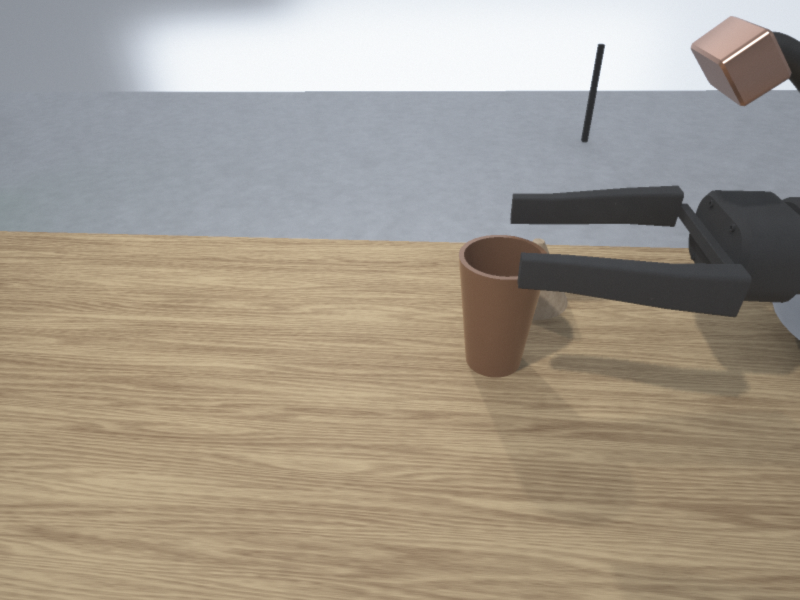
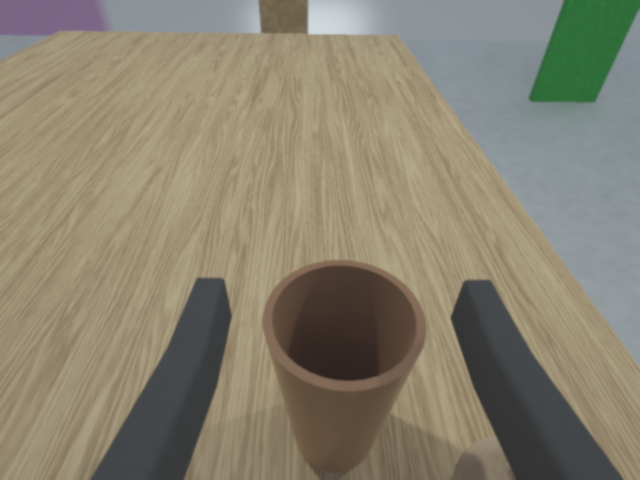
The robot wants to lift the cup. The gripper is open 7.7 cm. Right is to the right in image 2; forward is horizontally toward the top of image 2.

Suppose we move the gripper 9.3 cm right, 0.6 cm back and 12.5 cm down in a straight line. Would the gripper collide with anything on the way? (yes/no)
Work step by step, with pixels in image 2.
Path of the gripper's tip: (343, 300) to (504, 464)
Height above the table: 11.0 cm to -1.5 cm
After 1.9 cm, a finger hits the cup at (265, 330).
Answer: yes
